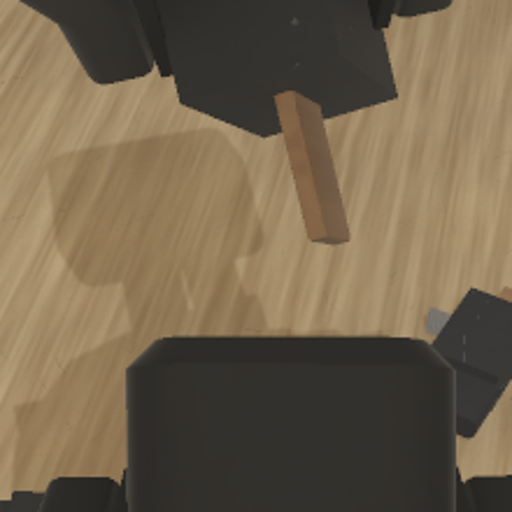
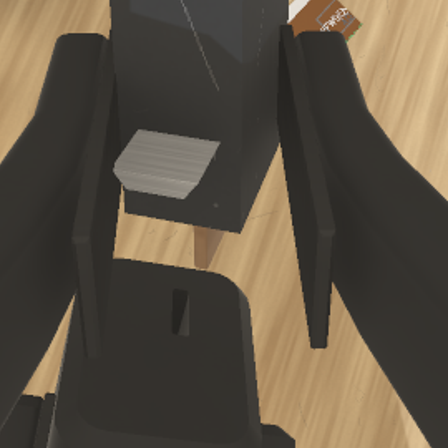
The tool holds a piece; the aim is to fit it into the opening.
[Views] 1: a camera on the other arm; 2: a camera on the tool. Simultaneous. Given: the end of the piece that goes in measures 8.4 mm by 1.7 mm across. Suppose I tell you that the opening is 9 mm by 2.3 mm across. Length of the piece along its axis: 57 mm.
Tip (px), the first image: (330, 241)
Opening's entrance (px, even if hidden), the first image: (312, 364)
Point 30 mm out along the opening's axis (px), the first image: (310, 17)
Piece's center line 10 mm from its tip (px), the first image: (303, 126)
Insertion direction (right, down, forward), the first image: [0.00, 1.00, 0.04]
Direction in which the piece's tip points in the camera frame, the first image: [0.23, 0.97, 0.12]
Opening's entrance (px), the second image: (180, 311)
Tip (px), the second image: (210, 248)
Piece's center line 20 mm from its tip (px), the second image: (209, 116)
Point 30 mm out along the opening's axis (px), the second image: (233, 117)
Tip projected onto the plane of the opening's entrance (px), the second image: (192, 313)
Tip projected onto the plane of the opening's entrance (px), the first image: (331, 364)

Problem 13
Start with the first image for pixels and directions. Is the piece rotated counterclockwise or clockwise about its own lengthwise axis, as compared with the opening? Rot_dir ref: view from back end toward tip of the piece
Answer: Clockwise

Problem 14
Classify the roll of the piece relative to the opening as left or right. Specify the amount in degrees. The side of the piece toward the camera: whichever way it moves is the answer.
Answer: 18° left

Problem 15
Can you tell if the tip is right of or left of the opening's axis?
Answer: Right

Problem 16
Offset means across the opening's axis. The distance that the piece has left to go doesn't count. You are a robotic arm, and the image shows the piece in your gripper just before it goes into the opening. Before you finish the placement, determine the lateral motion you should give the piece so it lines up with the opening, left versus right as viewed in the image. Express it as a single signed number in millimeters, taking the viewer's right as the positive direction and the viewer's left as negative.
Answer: -1.6 mm

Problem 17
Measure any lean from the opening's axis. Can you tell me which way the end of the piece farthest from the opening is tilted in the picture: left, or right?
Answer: Left

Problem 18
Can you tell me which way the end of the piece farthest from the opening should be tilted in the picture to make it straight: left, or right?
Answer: Right

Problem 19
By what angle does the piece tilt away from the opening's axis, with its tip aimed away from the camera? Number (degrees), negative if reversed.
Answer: 4

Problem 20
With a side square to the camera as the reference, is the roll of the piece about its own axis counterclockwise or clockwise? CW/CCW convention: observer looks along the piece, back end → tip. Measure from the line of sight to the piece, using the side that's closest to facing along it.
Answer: Clockwise

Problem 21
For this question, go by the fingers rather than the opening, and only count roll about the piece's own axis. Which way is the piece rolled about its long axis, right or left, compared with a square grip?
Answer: Left

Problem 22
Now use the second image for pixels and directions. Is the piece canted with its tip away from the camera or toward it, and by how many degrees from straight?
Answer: Tip away from the camera, 6°

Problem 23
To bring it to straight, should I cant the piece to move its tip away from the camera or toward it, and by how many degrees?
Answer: Tip toward the camera, 6°
